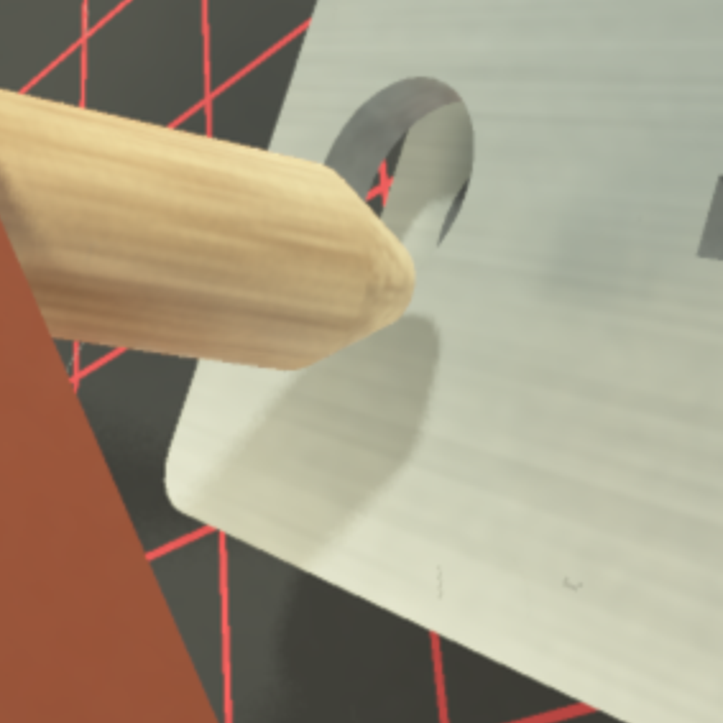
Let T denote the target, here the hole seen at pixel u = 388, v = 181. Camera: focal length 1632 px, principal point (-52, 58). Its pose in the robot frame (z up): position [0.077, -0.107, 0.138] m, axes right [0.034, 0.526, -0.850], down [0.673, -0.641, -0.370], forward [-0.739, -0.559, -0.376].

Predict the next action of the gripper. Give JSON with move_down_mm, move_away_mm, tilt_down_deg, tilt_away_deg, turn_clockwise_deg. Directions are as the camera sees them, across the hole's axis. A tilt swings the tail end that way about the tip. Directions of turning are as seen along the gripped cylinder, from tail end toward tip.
{"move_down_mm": -7.7, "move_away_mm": 14.8, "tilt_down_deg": -9, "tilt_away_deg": 8, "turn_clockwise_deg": 0}
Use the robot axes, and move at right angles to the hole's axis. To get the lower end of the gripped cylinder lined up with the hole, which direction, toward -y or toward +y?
-y
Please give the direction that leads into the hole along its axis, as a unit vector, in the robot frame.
[0.00, 0.00, -1.00]
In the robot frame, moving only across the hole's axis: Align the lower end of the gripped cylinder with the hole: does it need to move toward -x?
Yes
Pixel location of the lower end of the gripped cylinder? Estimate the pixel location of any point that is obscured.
(381, 281)
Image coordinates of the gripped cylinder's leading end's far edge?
(351, 268)
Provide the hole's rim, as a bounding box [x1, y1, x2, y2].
[312, 77, 474, 290]
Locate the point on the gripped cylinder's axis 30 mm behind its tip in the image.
(62, 221)
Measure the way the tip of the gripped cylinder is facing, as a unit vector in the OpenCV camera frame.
[0.85, 0.20, 0.49]
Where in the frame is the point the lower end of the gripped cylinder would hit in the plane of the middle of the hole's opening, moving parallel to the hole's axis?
(460, 315)
